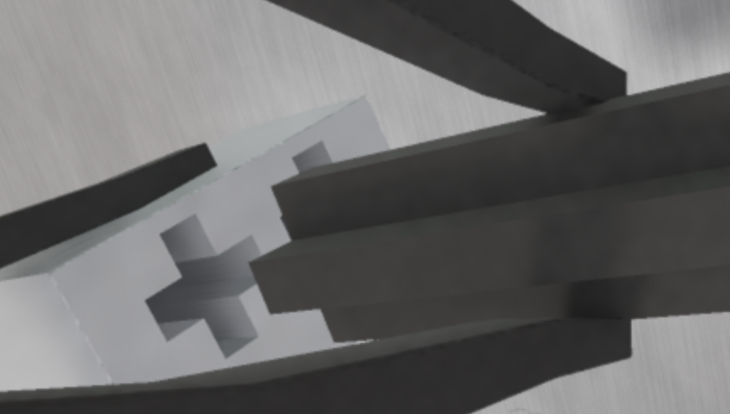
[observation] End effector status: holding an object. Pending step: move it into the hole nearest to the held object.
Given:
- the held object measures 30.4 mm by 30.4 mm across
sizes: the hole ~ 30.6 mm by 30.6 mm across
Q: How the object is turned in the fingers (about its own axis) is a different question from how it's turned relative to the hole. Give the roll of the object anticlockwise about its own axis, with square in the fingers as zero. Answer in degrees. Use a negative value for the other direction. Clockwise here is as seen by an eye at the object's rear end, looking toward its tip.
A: 24
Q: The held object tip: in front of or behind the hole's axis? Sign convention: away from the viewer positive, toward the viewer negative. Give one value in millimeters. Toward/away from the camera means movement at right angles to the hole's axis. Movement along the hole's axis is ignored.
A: -11.7
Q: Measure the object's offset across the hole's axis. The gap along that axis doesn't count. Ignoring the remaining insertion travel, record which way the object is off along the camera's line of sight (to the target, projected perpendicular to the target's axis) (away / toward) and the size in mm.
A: Toward, 11.7 mm
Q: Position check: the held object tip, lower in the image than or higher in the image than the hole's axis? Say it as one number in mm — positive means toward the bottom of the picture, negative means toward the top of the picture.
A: -2.8
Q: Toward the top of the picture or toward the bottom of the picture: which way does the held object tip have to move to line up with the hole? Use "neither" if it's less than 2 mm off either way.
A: Down
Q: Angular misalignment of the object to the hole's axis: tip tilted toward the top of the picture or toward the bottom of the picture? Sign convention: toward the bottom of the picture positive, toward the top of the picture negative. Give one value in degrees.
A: 0
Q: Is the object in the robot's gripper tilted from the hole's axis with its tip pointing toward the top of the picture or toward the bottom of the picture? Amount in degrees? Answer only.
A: 0 degrees
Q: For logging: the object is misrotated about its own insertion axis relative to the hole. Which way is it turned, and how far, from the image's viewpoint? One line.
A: clockwise 5 degrees
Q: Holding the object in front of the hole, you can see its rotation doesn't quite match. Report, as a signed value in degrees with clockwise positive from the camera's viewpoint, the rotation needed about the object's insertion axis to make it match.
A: -5 degrees
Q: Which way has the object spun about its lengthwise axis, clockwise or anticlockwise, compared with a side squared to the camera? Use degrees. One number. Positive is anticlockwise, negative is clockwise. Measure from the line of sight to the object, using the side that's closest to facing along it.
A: 15
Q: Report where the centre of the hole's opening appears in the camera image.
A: [210, 286]
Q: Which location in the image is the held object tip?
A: [322, 255]
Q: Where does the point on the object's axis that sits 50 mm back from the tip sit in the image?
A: [518, 225]
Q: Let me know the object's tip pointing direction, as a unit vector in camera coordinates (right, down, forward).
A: [-0.73, 0.06, 0.68]
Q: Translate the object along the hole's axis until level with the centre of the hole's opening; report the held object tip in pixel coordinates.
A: [160, 280]
